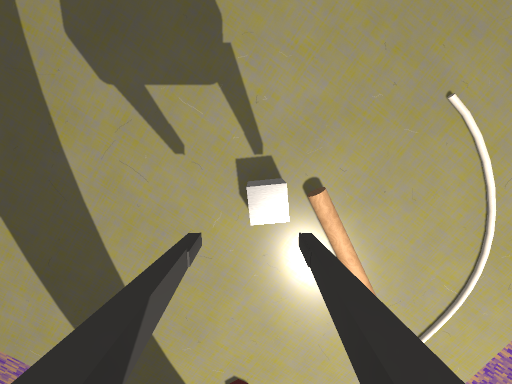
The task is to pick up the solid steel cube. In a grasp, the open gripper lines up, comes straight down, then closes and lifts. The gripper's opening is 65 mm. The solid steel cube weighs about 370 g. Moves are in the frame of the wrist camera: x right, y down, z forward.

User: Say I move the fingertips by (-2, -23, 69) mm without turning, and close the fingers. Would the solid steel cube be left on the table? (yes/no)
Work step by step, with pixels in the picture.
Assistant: Open fingertips: (217, 201) and (282, 201)
Their height above the table: 17 mm
Way in: a finger hits the solid steel cube at (285, 210).
Answer: yes

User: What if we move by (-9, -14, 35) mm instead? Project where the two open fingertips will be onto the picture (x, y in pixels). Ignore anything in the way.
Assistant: (201, 213) and (279, 213)

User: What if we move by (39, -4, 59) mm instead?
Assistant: (258, 221) and (326, 221)
